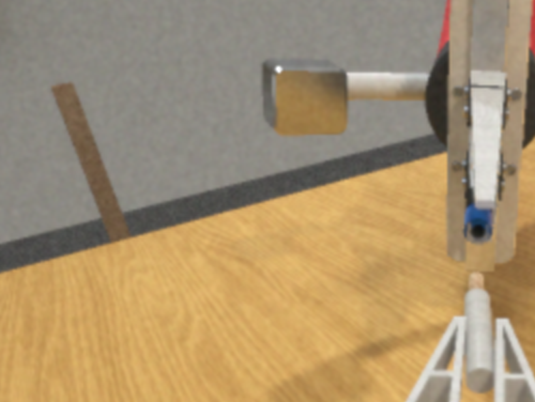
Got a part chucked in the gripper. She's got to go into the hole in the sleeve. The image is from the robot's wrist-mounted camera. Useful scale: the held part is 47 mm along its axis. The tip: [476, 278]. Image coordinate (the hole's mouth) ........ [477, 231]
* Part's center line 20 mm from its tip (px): [477, 316]
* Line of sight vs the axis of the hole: 23°
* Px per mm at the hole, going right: 3.3
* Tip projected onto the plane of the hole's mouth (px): [477, 231]
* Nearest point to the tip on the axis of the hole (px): [476, 278]

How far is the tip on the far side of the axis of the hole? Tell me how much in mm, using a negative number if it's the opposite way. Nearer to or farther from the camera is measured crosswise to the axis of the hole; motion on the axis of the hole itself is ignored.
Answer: 0
